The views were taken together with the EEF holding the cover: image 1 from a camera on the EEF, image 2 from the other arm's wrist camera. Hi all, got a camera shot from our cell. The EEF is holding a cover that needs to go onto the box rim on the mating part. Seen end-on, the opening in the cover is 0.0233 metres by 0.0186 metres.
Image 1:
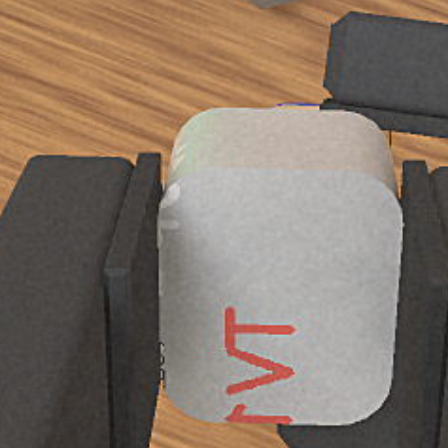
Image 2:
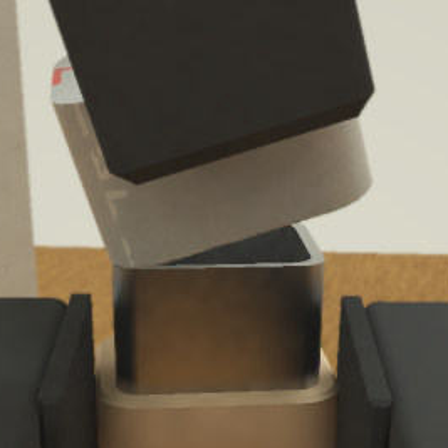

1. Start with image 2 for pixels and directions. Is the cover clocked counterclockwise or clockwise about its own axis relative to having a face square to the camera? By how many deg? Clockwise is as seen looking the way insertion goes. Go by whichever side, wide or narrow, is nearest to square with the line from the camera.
counterclockwise, 0.6°
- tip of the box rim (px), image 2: (213, 243)
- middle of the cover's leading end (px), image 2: (233, 199)
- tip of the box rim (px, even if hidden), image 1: (283, 243)
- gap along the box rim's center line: 4.7 mm
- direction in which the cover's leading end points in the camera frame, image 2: [0.27, 0.81, 0.52]
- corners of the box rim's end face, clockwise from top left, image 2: (109, 223), (302, 220), (329, 265), (111, 269)
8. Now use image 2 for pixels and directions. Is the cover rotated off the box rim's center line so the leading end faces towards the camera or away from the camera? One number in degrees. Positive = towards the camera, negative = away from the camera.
-7.0
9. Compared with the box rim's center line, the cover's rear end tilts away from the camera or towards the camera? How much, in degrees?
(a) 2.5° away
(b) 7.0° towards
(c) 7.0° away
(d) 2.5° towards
b
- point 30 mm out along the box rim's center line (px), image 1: (253, 289)
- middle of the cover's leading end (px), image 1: (280, 229)
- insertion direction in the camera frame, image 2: [-0.01, 0.91, 0.42]
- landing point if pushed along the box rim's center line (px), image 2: (233, 242)
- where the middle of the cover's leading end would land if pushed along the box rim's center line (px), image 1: (284, 224)
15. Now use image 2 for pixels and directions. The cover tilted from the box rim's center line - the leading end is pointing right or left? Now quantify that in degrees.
right, 16.3°
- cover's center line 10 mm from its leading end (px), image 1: (279, 270)
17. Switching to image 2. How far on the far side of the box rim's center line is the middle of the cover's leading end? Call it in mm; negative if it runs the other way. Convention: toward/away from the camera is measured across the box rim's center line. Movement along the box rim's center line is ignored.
+0.2
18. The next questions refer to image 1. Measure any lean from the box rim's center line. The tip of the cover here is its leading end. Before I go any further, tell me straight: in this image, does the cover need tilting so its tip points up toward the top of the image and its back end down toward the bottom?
No
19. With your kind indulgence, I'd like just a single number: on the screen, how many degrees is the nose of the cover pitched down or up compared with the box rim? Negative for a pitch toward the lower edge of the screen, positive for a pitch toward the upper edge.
+17.1°
